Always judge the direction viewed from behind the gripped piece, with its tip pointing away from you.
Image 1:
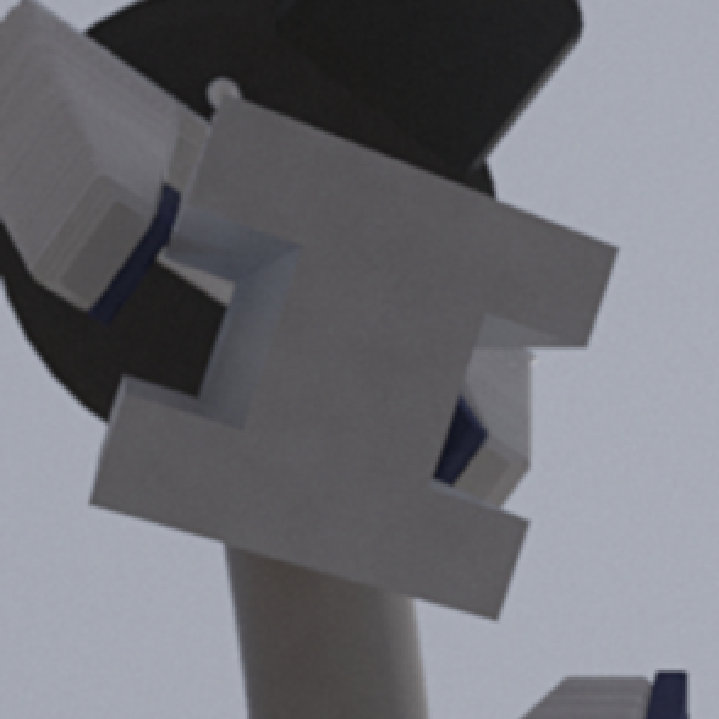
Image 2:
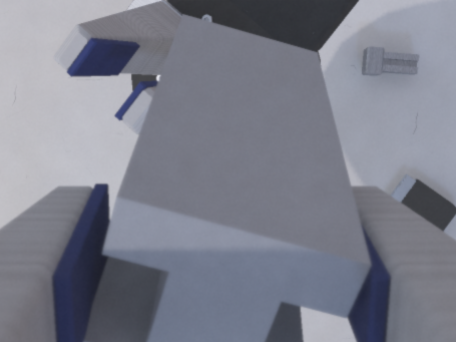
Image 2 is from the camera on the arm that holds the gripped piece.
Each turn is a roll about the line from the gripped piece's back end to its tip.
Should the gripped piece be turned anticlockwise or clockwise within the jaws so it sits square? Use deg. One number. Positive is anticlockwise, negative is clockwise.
+15
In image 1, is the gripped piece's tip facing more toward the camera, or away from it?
Toward
